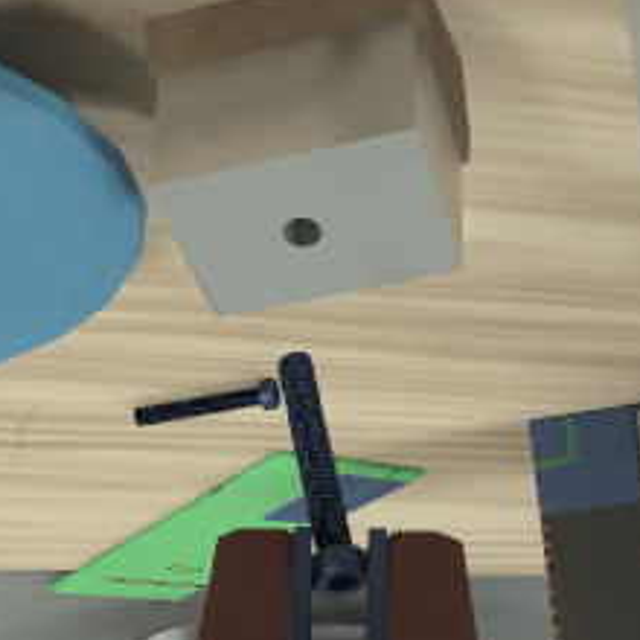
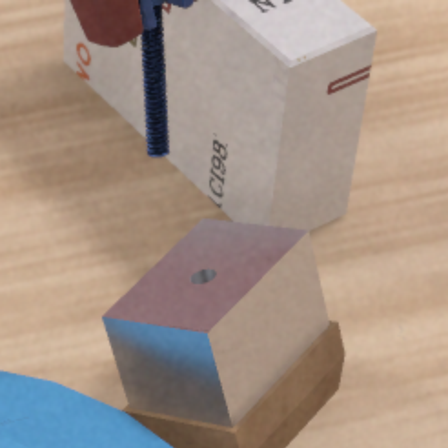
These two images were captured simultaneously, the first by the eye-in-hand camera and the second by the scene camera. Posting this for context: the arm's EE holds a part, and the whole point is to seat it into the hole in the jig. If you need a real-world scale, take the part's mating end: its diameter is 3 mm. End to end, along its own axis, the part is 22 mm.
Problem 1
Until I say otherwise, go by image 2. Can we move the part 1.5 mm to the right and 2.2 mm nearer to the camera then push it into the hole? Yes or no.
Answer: No. Tilt the part's rear end 11° to the left and 3° nearer to the camera, pivoting on its tip. Then make that move, and push it straight in.
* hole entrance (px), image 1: (302, 232)
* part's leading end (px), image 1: (294, 361)
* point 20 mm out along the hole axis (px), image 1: (295, 404)
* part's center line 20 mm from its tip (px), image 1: (338, 565)
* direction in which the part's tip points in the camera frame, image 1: [-0.19, -0.85, 0.50]
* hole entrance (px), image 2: (203, 276)
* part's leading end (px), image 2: (158, 153)
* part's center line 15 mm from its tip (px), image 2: (152, 37)
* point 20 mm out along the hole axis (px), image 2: (167, 141)
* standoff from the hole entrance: 17.6 mm
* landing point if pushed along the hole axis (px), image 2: (190, 271)
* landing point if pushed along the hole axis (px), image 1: (300, 210)
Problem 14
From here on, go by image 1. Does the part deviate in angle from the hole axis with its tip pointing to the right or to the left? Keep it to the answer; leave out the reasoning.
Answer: left
